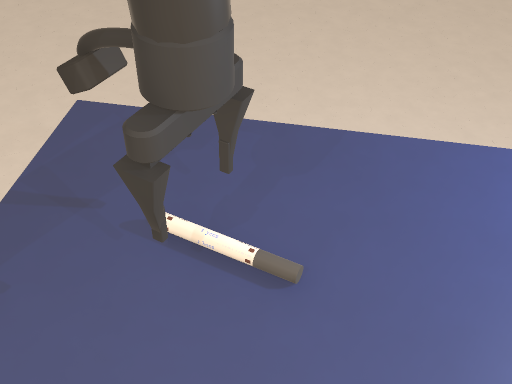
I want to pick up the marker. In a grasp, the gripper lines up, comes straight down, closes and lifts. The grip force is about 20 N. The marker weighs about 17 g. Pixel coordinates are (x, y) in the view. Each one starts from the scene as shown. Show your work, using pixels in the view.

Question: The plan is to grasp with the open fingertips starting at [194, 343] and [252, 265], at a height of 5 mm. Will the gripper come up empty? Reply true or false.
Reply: Way in: a finger hits the marker at [261, 253].
Answer: true

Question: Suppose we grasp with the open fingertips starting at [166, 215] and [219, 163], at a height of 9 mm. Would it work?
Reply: Way in: a finger hits the marker at [166, 216].
Answer: No.

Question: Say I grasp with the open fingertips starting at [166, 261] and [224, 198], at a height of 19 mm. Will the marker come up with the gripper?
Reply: Way in: clear.
Between the pads: nothing. They close 3 mm short of it.
Answer: No.
